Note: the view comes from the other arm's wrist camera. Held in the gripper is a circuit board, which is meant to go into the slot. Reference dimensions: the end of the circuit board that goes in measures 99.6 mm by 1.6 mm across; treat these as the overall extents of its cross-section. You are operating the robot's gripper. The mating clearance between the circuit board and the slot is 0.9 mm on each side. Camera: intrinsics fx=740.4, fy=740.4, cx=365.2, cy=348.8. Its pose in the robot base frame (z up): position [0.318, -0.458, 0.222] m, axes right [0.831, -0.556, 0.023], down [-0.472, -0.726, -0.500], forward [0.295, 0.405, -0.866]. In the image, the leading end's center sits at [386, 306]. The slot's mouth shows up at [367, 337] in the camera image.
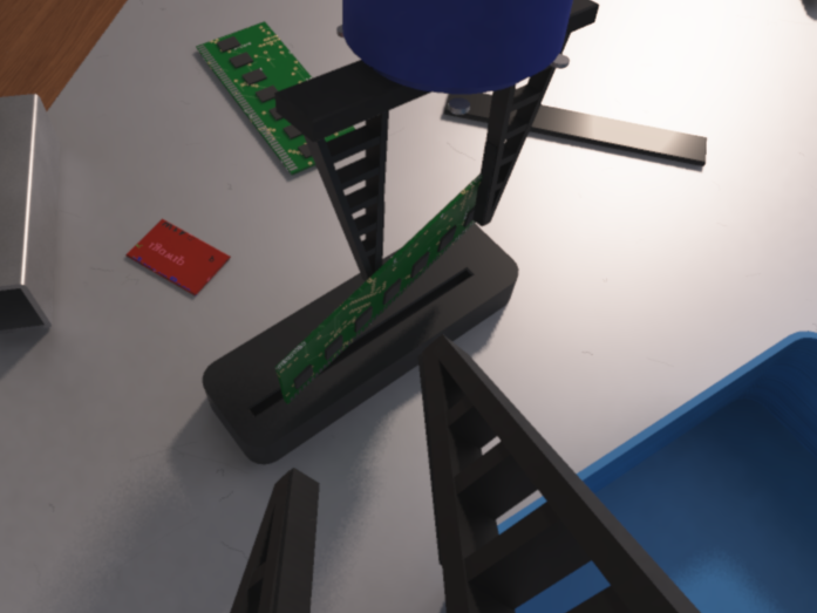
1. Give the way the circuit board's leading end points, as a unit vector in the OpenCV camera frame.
[-0.03, 0.32, 0.95]

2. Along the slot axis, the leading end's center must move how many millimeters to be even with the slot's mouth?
14 mm

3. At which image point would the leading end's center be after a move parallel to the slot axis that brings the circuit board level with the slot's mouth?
[384, 326]

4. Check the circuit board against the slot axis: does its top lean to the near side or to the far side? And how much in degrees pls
11° to the near side

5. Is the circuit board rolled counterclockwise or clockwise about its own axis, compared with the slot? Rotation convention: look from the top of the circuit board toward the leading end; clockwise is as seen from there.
Counterclockwise

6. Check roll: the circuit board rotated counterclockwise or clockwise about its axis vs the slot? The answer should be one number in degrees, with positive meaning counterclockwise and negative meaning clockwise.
9

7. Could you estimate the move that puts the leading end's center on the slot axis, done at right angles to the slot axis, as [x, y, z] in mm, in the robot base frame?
[-8.1, -0.6, 0.0]

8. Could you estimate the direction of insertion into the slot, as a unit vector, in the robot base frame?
[0.00, 0.00, -1.00]

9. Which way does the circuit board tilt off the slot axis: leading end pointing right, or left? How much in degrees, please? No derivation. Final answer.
1° left

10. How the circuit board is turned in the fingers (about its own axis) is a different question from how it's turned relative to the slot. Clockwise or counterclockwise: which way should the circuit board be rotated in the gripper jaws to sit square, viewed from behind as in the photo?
Clockwise

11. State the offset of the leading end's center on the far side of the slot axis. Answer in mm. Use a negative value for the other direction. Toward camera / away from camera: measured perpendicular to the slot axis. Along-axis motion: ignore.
5
